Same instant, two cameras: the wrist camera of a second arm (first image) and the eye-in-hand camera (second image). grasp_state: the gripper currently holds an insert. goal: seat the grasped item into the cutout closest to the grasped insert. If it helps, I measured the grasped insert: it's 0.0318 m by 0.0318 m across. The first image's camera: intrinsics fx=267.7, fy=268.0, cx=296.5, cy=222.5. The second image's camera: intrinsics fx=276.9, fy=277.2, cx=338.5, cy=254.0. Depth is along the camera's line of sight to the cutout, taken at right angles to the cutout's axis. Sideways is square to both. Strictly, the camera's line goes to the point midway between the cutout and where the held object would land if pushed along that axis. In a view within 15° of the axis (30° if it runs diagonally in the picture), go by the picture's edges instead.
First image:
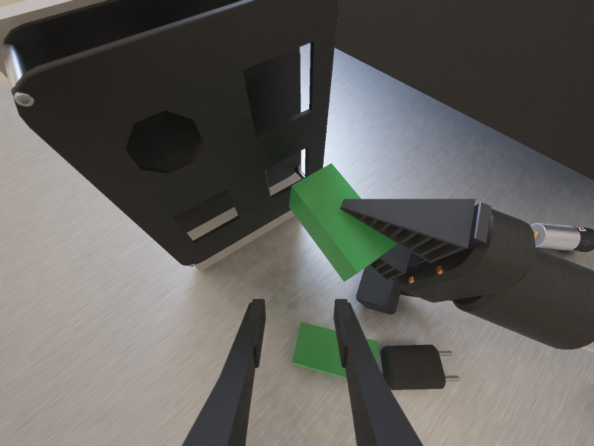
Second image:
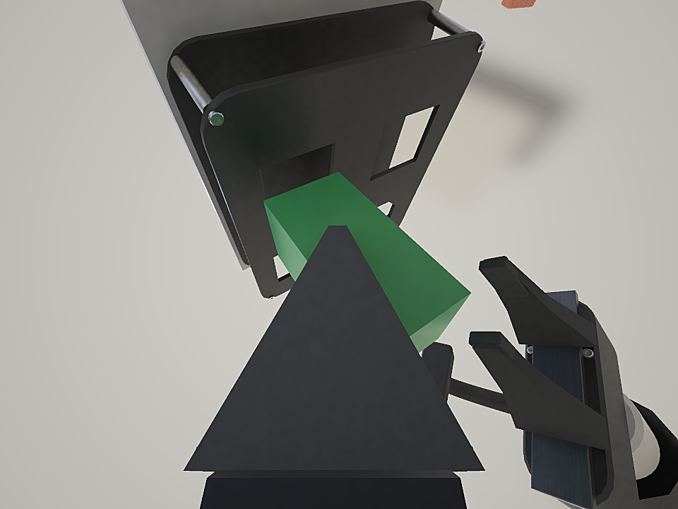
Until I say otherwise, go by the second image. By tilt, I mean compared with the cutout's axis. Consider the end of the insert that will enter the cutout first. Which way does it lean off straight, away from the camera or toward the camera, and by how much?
Away from the camera, 10°
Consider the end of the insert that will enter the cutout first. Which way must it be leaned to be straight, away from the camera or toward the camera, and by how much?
Toward the camera, 10°
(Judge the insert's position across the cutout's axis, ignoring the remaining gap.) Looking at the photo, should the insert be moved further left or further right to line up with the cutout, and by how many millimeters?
Further right, 5.7 mm
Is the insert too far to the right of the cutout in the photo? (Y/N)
N
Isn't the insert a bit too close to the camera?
Yes
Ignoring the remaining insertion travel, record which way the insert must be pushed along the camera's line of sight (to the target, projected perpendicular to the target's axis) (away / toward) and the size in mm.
Away, 2.6 mm
